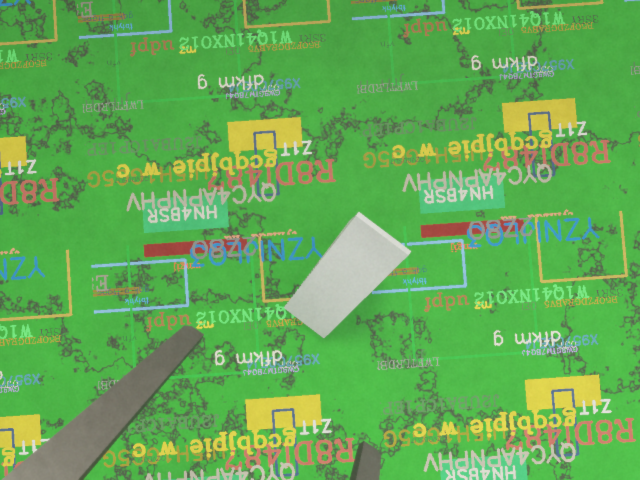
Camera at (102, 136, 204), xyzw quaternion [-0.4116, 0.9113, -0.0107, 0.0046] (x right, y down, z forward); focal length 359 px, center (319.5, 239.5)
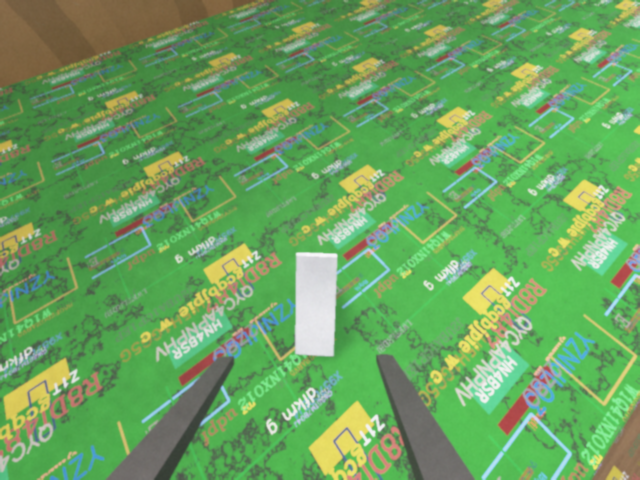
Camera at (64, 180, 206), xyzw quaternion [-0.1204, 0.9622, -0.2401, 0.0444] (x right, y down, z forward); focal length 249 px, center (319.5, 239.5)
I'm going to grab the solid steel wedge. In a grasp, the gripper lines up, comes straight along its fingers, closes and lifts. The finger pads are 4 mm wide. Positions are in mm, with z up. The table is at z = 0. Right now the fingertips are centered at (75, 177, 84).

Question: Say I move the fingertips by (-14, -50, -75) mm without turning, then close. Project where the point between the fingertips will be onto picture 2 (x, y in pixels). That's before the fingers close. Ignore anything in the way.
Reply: (346, 300)

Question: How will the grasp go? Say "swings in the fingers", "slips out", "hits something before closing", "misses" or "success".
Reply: hits something before closing

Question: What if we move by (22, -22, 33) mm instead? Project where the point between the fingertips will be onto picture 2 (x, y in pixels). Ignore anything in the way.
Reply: (259, 275)

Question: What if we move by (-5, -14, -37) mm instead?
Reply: (325, 339)
